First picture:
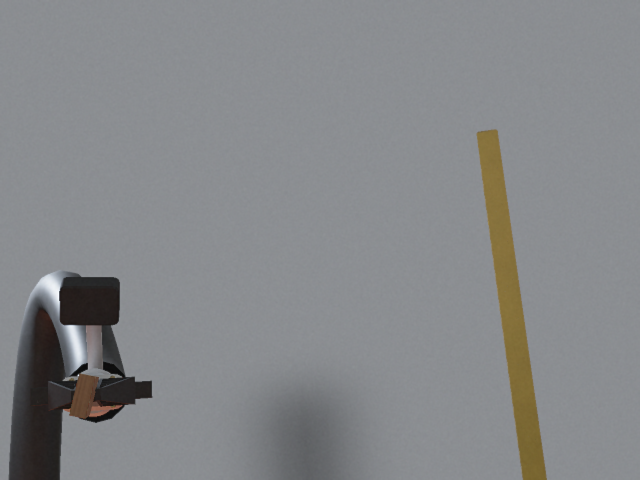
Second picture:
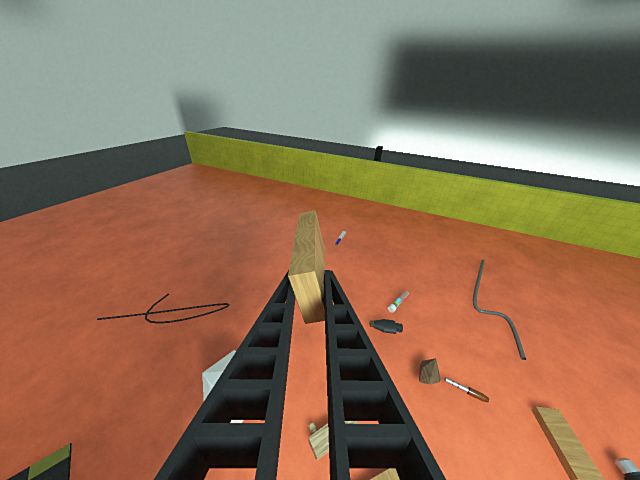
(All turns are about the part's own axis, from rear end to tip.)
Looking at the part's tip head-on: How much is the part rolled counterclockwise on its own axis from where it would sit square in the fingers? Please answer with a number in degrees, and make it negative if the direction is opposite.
-15
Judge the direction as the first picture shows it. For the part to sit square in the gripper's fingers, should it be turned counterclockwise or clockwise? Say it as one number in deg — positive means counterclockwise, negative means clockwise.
15
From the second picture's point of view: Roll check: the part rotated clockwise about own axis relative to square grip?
no
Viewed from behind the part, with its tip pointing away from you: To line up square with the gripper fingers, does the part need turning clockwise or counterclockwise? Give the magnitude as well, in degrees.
clockwise, 15 degrees
